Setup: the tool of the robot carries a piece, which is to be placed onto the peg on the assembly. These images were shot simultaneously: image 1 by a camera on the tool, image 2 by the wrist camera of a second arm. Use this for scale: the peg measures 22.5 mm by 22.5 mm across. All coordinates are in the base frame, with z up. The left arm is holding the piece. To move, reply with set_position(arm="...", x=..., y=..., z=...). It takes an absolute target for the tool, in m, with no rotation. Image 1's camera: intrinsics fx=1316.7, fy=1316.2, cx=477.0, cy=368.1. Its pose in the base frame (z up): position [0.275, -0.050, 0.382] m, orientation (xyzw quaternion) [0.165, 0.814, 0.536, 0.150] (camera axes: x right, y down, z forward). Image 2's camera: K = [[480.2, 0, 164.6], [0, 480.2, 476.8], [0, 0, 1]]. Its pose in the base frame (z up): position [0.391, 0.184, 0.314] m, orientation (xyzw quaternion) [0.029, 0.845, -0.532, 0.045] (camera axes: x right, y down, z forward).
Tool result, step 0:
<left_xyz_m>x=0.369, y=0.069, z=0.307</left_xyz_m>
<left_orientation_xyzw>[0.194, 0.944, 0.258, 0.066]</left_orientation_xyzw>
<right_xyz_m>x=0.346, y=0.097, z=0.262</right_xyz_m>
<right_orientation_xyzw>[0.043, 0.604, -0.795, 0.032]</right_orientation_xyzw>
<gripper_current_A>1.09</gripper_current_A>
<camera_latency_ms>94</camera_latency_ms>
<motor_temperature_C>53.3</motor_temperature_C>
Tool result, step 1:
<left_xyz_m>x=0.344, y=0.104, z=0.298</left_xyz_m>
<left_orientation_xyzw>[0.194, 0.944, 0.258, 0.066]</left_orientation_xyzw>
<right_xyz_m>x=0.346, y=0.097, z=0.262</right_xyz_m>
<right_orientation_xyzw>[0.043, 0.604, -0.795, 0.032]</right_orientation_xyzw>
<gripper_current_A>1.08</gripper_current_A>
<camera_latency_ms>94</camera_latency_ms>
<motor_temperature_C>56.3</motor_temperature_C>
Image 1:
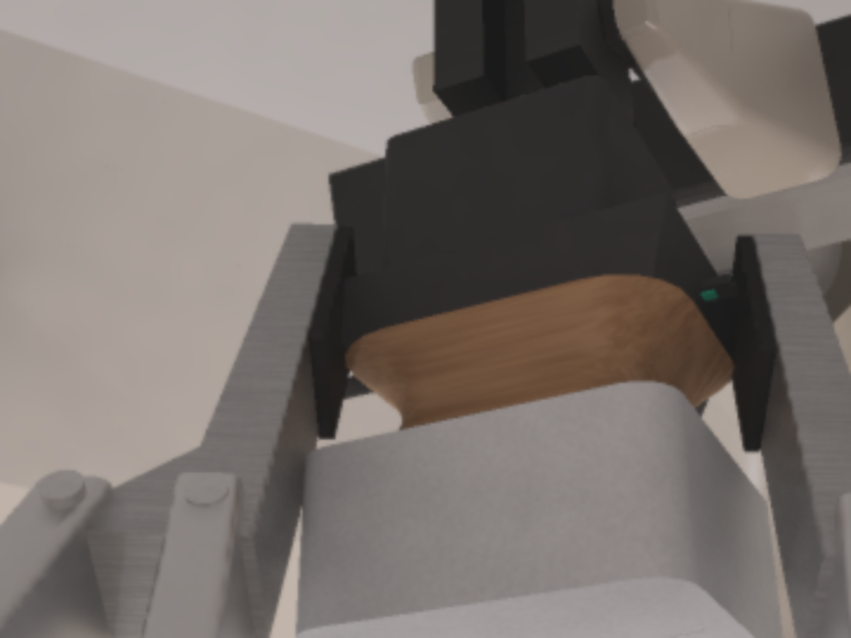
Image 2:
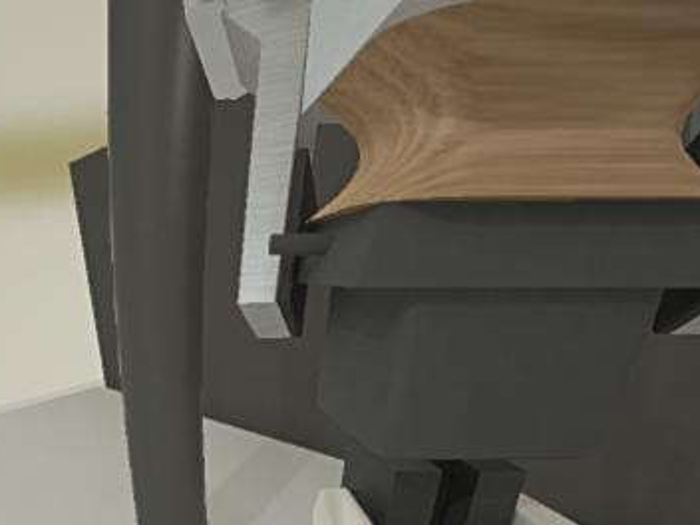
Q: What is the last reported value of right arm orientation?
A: [0.043, 0.604, -0.795, 0.032]
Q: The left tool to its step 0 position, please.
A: set_position(arm="left", x=0.369, y=0.069, z=0.307)
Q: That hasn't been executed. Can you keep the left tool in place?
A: set_position(arm="left", x=0.344, y=0.104, z=0.298)
